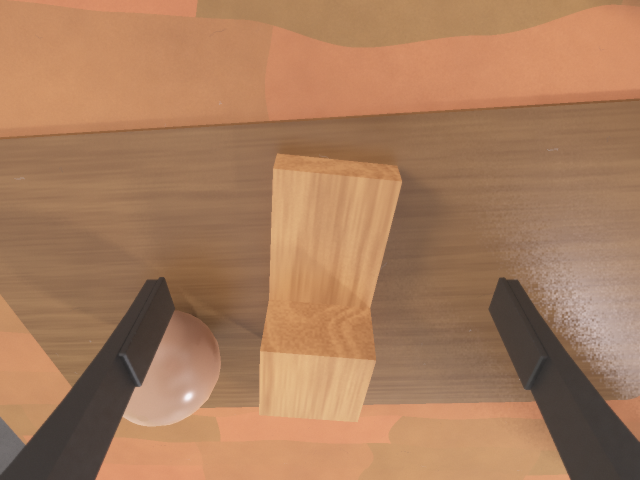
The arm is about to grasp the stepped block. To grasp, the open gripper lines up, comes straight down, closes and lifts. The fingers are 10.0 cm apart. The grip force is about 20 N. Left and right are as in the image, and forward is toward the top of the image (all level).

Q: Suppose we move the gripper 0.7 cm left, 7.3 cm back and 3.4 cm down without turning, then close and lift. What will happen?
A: It's held firmly, and lifts cleanly.

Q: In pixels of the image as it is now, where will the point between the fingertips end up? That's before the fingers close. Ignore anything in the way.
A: (313, 351)
